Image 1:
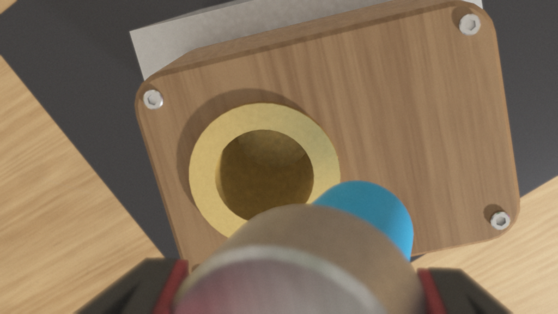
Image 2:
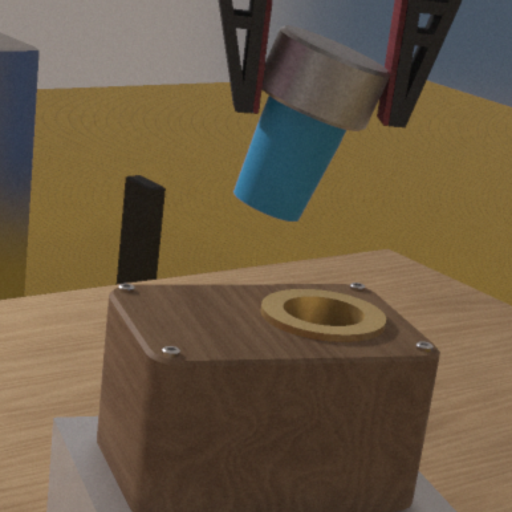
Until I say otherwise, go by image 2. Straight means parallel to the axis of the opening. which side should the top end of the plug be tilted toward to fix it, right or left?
left
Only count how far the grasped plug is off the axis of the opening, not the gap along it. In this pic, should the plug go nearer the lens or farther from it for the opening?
Farther
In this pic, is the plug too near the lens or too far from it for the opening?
Too near
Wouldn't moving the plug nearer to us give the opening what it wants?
No
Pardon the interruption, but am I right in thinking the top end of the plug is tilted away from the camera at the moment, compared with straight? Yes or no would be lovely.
Yes
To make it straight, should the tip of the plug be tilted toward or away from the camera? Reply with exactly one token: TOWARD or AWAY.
AWAY
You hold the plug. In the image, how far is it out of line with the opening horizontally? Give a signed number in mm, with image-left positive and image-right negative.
+19.1 mm
